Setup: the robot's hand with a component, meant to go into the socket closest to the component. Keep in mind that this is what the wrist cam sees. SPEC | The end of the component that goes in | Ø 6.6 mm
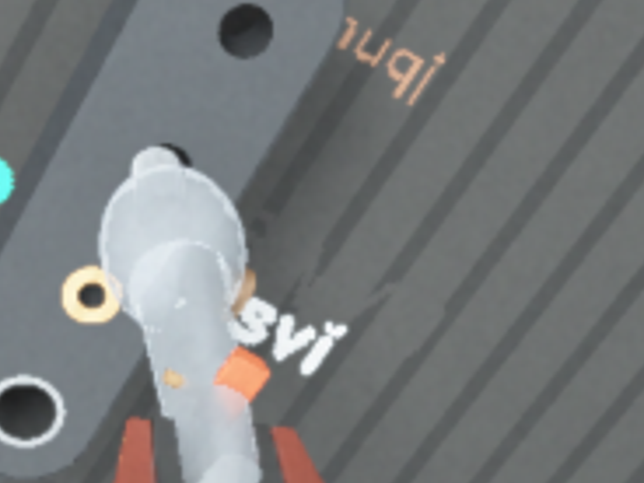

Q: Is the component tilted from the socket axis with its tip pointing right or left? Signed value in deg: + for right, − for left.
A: -1
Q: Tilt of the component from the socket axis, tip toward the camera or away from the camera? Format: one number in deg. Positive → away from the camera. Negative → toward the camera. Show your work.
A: If it were straight, the component would be seen about 18° from end-on
It's seen about 21° from end-on
Its tail end leans 21 - 18 = 3° away from the camera, so its tip points toward the camera
Final answer: -3
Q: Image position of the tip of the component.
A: (155, 170)
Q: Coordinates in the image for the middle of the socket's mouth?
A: (165, 169)
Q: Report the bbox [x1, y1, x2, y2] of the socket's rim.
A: [139, 143, 191, 194]
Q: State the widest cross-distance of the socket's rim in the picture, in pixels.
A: 53
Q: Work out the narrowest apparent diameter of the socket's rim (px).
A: 50
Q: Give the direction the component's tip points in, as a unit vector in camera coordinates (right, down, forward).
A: [-0.01, -0.44, 0.90]
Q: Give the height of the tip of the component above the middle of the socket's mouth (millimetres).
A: 0.3
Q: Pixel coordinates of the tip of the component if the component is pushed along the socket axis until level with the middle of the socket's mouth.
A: (155, 169)
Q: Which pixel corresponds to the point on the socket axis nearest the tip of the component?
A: (165, 170)
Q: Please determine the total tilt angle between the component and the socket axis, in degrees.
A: 3
